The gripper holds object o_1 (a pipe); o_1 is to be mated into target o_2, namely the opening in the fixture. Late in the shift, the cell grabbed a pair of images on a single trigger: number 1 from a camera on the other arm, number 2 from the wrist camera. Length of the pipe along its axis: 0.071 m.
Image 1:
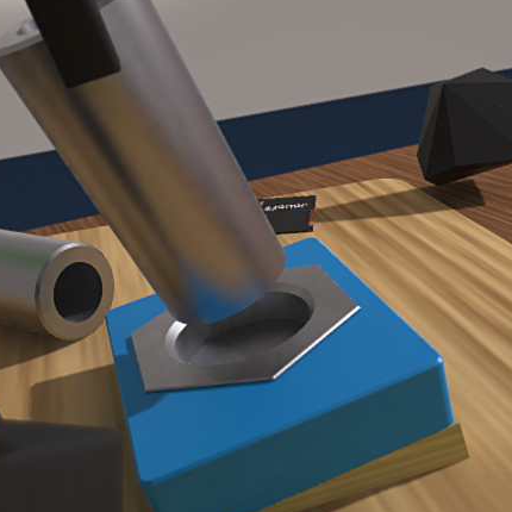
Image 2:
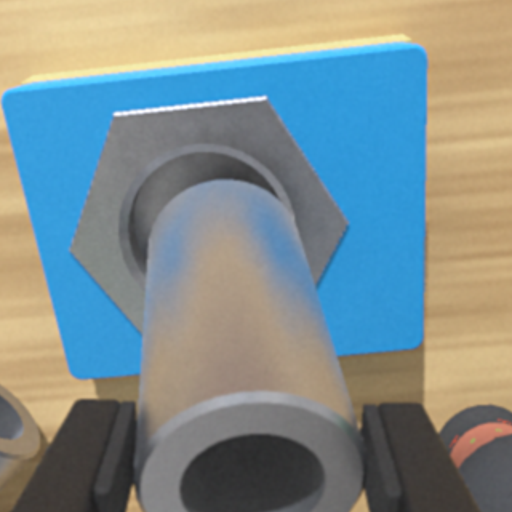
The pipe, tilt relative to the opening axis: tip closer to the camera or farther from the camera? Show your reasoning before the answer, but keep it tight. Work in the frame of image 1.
If it were straight, the pipe would be seen about 66° from end-on
It's seen about 62° from end-on
Its tail end leans 66 - 62 = 4° closer to the camera, so its tip points farther from the camera
So: farther
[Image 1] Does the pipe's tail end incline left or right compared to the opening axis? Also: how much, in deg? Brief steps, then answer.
Tip at [227, 280]
50 mm back along its center line: [120, 105]
If it were straight, that would be at [159, 84]
The difference has a component of 43.3 px left
At about 4.6 px/mm, that's 43.3 / 4.6 = 9.4 mm
Its tail end leans asin(9.4 / 50) = 11° that way, so its tip points right
So: left, 11°
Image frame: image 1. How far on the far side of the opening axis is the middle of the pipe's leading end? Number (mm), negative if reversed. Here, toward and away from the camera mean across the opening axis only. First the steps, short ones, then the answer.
Image 1: tip at [227, 280], opening at [239, 320]
Image 2: tip at [224, 253], opening at [207, 237]
Let g be the gap along the axis, d the offset away from image 1's camera, and s the offset to the right in image 1
s ≈ 0.2 mm
In image 1 it looks 10.8 mm out along the axis: 0.89 g + 0.45 d = 10.8
In image 2 it looks 4.5 mm across the axis (right is positive): -0.97 d - 0.25 s = 4.5
Solving: g = 14.5 mm, d = -4.7 mm
So: -4.7
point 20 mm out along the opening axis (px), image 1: [217, 255]
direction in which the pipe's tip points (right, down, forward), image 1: [0.36, 0.71, 0.60]
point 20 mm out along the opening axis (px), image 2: [201, 262]
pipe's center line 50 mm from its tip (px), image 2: [241, 395]
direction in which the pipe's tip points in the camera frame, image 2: [-0.09, -0.63, 0.77]
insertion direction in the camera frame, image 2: [-0.01, -0.47, 0.88]
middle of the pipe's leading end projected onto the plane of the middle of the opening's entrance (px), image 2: [227, 236]
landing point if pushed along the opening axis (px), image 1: [243, 327]
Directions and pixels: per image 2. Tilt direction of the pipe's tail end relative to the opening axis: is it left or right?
right
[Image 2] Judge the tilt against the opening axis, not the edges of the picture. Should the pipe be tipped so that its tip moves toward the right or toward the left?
Its tip should move toward the right.
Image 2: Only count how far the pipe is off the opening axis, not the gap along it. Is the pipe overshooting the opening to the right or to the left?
right
